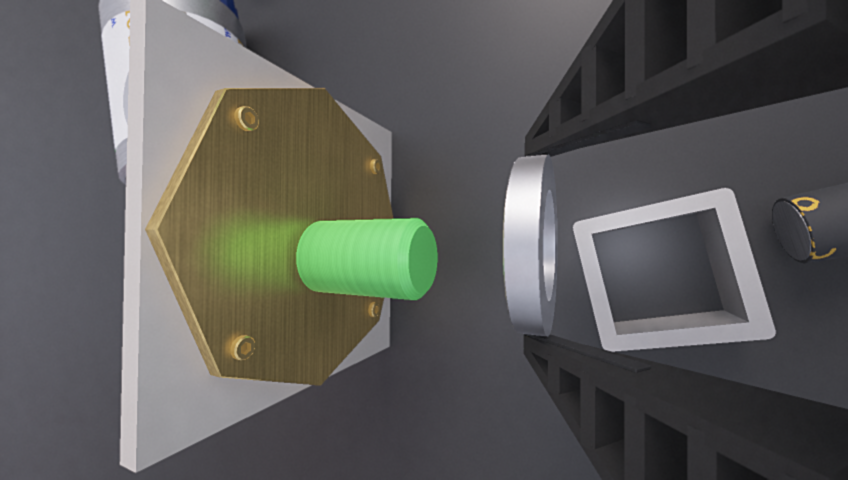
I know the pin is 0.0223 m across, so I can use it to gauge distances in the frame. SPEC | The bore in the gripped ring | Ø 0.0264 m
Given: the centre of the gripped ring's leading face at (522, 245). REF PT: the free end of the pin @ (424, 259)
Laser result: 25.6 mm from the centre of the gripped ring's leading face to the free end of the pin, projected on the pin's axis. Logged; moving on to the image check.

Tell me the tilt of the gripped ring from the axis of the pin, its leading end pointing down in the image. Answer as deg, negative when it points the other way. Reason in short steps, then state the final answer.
Leading end at (522, 245)
10 mm back along its center line: (565, 245)
If it were straight, that would be at (565, 245)
The difference has a component of 0.0 px up in the image
At about 4.26 px/mm, that's 0.0 / 4.26 = 0.0 mm
Its back end leans asin(0.0 / 10) = 0° that way
So: 0

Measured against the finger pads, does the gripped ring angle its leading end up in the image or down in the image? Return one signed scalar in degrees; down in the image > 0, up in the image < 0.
0

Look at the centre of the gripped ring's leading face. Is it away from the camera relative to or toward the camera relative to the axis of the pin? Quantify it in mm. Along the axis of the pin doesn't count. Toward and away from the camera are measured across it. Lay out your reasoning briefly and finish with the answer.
Leading end at (522, 245), pin at (424, 259)
Gap along the axis ≈ 25.6 mm
Pushed straight on, it lands at (427, 244)
Its miss has a component of 3.5 px away from the camera
Scale that way ≈ 1.54 px/mm
Offset = 3.5 / 1.54 = 2.3 mm
So: away, 2.3 mm
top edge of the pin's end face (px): (424, 225)
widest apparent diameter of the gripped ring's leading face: 175 px
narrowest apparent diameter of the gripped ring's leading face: 32 px
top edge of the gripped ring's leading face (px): (522, 160)
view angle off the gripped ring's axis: 80°
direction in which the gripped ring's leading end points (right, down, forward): [-0.90, 0.00, 0.43]
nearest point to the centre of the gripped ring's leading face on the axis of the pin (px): (520, 262)
